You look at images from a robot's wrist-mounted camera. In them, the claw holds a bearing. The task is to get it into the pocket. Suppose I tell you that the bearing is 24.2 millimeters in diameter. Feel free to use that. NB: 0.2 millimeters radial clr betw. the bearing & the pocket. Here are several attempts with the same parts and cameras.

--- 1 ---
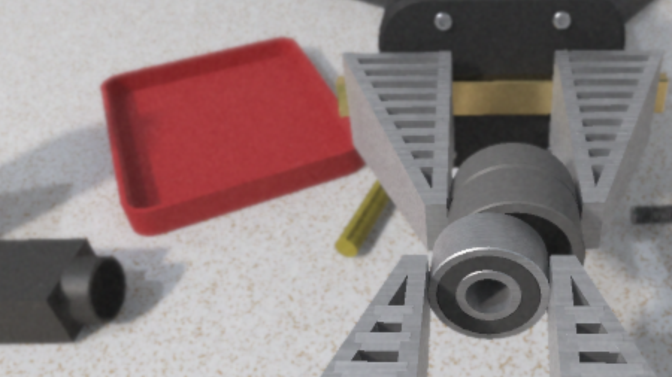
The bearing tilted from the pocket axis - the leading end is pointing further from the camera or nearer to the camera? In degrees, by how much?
2° further

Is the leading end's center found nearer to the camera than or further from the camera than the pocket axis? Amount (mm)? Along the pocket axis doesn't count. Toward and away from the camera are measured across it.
0.7 mm nearer

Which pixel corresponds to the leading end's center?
(489, 259)

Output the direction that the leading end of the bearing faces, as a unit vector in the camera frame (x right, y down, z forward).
[0.03, -0.55, 0.83]

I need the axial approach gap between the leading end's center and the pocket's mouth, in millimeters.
0.9

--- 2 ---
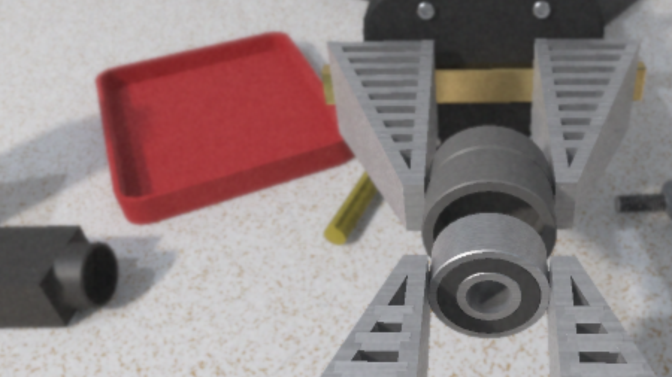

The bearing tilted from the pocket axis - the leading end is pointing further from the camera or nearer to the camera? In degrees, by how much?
0°

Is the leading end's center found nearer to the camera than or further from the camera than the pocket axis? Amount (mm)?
0.0 mm

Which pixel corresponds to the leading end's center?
(489, 258)

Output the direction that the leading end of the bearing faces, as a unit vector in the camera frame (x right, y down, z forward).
[0.01, -0.58, 0.81]

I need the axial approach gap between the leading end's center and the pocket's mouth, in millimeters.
7.3

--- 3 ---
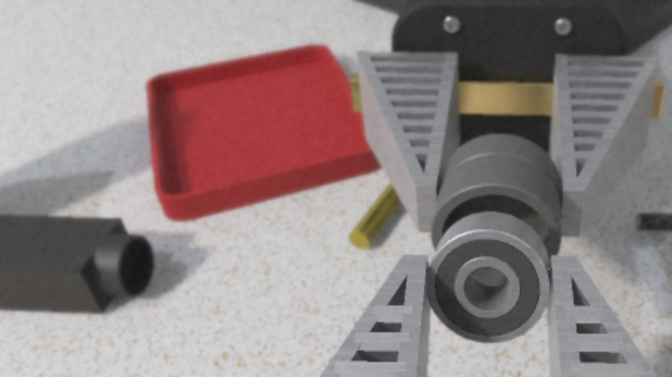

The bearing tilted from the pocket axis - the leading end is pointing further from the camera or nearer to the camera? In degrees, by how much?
18° further

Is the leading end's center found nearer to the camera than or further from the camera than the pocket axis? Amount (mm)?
2.0 mm nearer

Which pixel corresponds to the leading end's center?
(491, 266)

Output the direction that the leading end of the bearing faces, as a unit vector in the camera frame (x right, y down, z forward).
[0.09, -0.27, 0.96]

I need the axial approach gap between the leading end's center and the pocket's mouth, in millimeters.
11.8

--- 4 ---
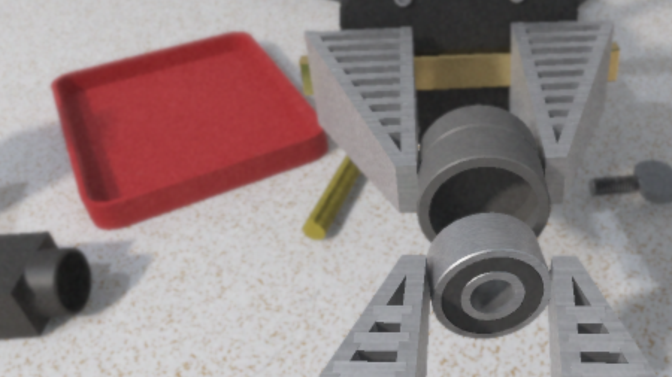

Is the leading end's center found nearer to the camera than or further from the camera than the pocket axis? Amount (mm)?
2.9 mm further

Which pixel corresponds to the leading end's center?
(483, 258)

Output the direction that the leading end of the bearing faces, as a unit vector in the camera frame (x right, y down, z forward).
[-0.17, -0.57, 0.81]

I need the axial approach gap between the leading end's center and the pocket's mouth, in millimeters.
12.0
